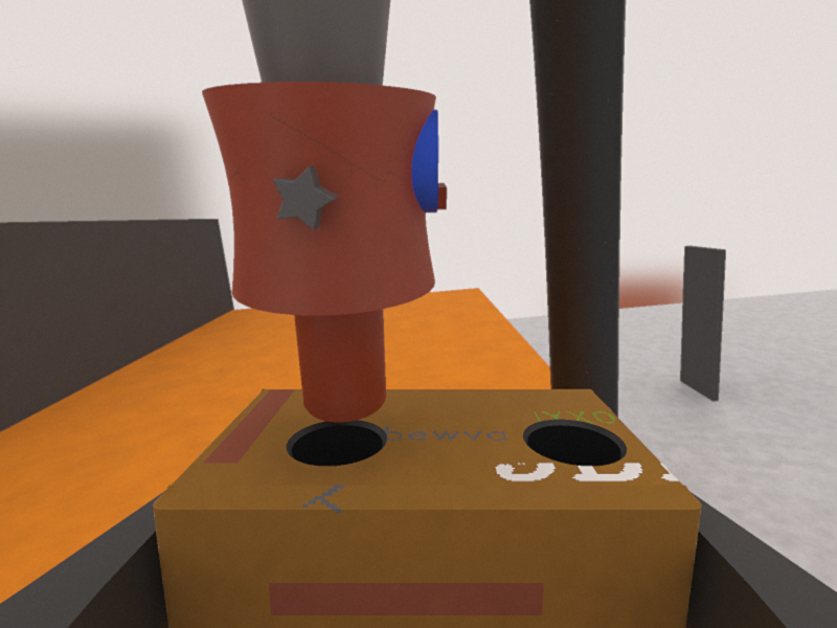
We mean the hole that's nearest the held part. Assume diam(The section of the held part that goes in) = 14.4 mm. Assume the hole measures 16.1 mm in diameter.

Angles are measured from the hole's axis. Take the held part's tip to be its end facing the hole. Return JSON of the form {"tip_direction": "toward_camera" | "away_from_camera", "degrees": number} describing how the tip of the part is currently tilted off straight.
{"tip_direction": "away_from_camera", "degrees": 8}
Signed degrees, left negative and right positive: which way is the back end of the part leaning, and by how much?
-2°
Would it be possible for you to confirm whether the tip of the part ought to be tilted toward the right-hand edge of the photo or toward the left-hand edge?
It ought to be tilted toward the left-hand edge.
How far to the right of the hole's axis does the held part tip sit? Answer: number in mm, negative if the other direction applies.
2
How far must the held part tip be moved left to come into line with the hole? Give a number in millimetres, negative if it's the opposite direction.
2
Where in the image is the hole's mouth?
(337, 440)
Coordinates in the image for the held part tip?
(345, 400)
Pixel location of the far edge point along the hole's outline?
(337, 421)
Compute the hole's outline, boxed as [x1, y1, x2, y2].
[291, 421, 382, 463]
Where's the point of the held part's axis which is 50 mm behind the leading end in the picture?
(323, 87)
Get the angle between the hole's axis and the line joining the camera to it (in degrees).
63°
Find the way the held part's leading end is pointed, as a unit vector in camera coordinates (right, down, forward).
[0.00, 0.94, 0.33]
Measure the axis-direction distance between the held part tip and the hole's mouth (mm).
8 mm
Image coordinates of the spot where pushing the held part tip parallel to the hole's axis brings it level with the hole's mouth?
(347, 440)
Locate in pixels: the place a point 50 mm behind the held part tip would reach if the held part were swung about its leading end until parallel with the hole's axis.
(334, 97)
